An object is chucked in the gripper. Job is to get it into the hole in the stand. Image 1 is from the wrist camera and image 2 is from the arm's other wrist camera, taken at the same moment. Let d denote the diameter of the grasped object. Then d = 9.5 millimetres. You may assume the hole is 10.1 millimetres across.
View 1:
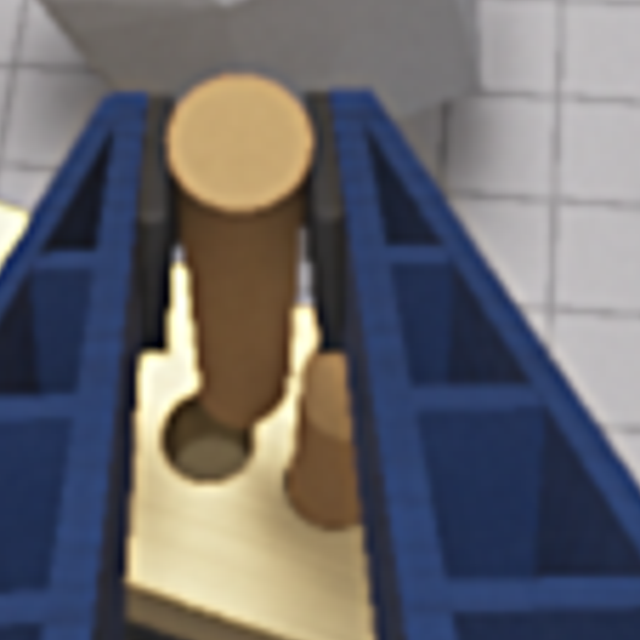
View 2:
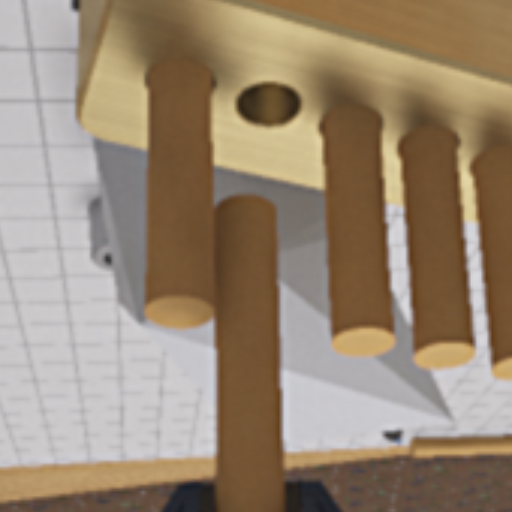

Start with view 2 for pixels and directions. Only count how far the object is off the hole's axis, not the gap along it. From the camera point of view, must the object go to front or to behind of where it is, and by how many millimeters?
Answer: To front, 1.1 mm

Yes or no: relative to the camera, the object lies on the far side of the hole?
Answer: Yes

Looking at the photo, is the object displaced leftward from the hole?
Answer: Yes

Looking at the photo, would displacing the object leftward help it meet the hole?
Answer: No
